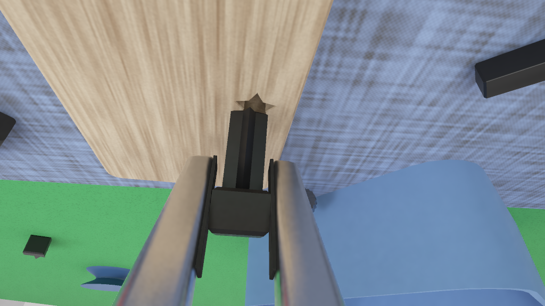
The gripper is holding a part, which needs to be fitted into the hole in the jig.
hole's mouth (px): (254, 108)
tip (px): (249, 114)
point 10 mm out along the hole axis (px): (253, 136)
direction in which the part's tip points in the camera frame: [0.06, -0.95, 0.32]
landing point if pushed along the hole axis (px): (249, 111)
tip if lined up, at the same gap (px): (254, 111)

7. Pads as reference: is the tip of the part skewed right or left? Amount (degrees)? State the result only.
right, 2°

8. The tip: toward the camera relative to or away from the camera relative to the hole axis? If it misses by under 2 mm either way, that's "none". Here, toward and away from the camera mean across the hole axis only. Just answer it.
none

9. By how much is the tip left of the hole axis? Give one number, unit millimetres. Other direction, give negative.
1.4

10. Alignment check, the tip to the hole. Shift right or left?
right

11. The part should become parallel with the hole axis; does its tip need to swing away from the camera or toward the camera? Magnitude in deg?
away, 15°

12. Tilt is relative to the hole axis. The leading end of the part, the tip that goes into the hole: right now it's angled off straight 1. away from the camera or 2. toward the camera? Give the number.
2
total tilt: 15°
